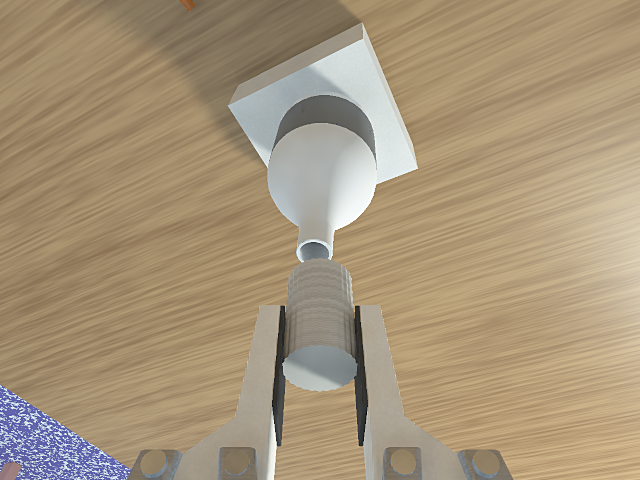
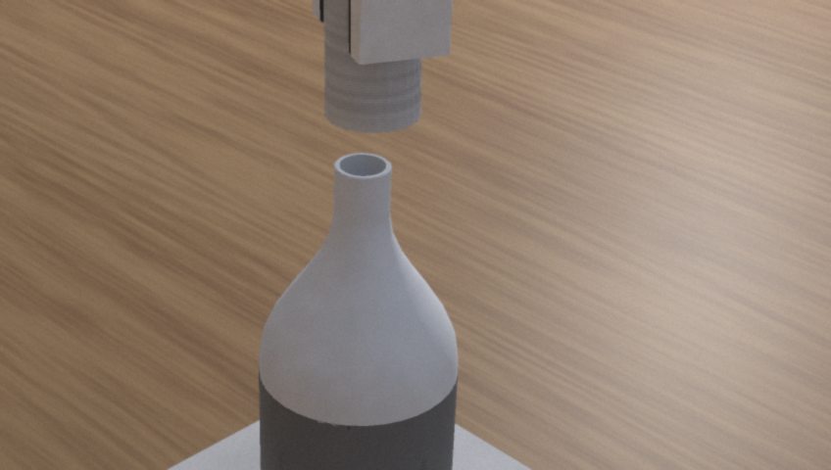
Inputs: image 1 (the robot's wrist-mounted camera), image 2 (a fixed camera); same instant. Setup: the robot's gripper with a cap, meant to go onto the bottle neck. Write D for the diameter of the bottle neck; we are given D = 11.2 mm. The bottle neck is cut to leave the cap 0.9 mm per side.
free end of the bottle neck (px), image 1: (314, 253)
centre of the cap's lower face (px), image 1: (319, 281)
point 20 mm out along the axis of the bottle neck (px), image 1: (309, 301)
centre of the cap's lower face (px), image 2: (372, 114)
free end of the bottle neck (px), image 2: (362, 165)
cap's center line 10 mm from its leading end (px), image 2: (373, 65)
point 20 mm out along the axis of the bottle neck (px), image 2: (364, 70)
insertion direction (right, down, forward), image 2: [-0.03, 0.87, 0.49]
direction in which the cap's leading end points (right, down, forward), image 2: [-0.01, 0.90, 0.45]
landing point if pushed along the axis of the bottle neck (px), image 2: (371, 158)
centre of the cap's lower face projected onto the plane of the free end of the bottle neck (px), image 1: (321, 260)
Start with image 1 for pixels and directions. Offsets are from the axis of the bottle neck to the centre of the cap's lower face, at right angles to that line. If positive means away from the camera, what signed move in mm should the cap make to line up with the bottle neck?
-2.4 mm
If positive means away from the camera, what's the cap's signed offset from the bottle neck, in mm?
+2.4 mm
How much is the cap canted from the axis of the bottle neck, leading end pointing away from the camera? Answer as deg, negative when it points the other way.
0.3
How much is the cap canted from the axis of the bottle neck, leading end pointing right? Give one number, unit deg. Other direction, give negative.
-3.2
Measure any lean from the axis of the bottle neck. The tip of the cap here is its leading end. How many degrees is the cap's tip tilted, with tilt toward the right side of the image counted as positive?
-3.2°
